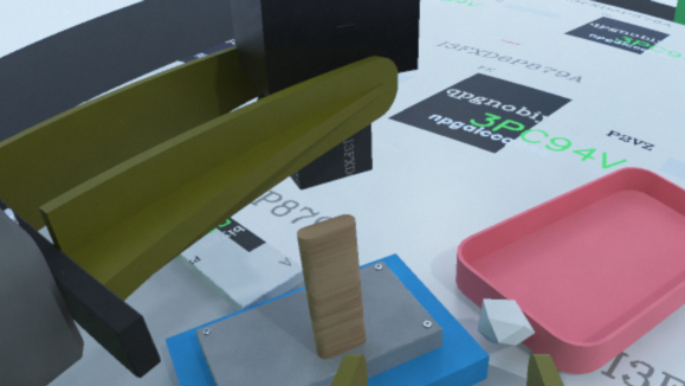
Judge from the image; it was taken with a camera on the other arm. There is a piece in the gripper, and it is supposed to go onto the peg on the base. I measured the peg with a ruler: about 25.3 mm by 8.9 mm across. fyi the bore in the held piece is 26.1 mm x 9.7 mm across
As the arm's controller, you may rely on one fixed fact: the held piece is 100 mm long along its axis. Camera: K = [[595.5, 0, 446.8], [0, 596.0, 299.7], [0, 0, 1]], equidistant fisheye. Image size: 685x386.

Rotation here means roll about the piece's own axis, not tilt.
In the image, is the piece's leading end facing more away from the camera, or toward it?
Away
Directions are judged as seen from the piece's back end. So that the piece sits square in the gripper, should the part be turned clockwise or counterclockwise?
Counterclockwise
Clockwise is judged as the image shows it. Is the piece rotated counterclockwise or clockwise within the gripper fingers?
Clockwise
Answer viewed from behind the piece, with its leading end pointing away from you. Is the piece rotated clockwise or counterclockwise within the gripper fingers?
Clockwise
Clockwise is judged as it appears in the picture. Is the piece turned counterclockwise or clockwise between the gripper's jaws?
Clockwise
